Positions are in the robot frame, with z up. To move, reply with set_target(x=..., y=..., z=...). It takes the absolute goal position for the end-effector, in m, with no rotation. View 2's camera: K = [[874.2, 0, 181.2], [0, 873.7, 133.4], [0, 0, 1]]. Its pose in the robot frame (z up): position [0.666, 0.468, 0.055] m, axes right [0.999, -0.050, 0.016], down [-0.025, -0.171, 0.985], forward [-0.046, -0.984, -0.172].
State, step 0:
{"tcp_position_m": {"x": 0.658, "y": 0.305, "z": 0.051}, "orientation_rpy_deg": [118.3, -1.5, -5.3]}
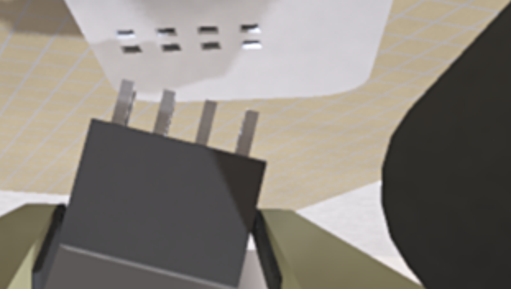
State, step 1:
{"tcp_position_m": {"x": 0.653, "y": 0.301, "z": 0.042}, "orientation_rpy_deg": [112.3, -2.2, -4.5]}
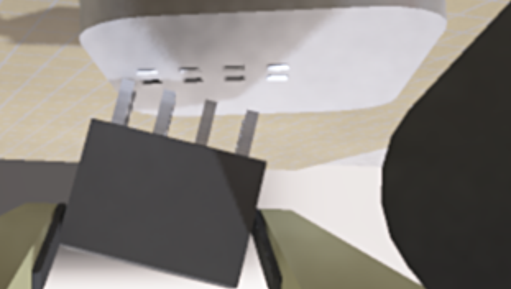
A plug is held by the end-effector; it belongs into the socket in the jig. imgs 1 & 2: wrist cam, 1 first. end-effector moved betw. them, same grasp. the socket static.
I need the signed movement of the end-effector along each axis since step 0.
{"x": -0.005, "y": -0.004, "z": -0.009}
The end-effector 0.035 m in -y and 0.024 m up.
set_target(x=0.653, y=0.266, z=0.066)
